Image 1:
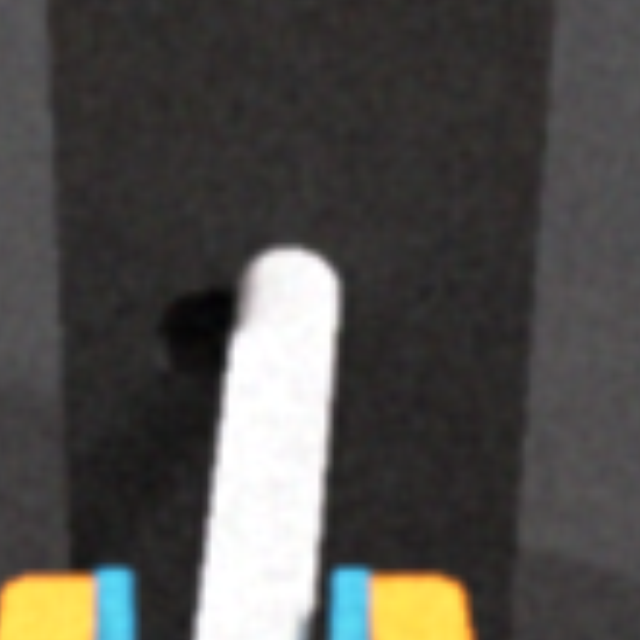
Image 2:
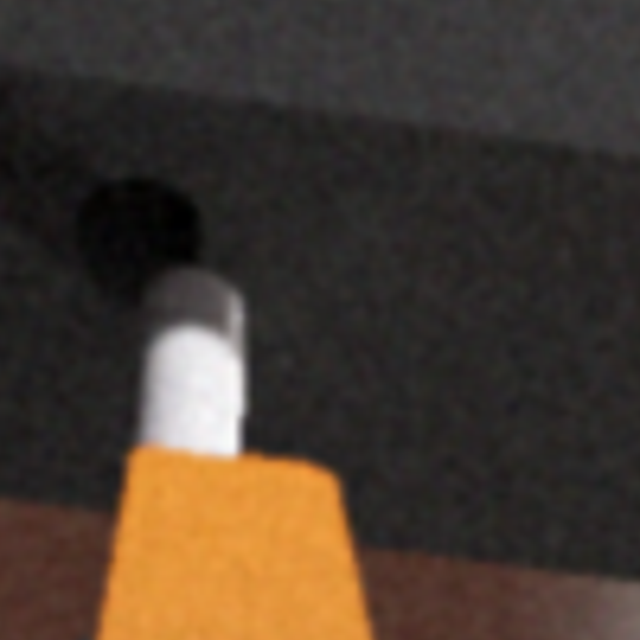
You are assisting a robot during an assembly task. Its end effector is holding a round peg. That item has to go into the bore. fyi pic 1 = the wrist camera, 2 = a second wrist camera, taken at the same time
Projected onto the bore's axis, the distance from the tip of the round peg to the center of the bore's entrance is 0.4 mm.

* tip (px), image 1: [288, 291]
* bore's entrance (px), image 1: [213, 338]
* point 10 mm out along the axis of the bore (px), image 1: [213, 440]
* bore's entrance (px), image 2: [135, 233]
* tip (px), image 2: [190, 314]
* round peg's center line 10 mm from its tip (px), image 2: [184, 413]
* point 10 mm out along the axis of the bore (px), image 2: [133, 344]
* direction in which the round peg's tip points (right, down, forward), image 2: [0.03, -0.58, 0.81]
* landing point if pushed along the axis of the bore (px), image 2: [190, 310]
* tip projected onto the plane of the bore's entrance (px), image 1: [288, 287]
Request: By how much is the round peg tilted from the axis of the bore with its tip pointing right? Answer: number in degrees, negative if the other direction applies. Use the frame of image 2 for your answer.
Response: 2
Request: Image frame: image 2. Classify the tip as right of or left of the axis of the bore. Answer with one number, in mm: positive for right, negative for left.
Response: 3
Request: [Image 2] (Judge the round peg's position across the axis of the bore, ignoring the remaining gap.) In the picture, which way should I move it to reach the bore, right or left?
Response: left
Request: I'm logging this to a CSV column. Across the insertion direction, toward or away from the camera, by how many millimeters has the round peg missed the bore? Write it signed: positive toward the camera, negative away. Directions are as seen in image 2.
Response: -5
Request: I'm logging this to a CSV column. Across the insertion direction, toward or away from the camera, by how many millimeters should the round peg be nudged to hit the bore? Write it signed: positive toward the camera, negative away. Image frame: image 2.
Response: 5
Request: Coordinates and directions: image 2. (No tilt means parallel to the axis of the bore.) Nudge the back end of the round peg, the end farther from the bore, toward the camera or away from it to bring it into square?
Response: Away from it
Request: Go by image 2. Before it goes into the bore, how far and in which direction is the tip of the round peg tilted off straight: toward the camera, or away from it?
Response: 4° away from the camera
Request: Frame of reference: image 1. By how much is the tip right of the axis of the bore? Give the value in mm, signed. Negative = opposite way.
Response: 4
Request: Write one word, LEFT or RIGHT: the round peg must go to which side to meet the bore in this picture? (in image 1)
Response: LEFT
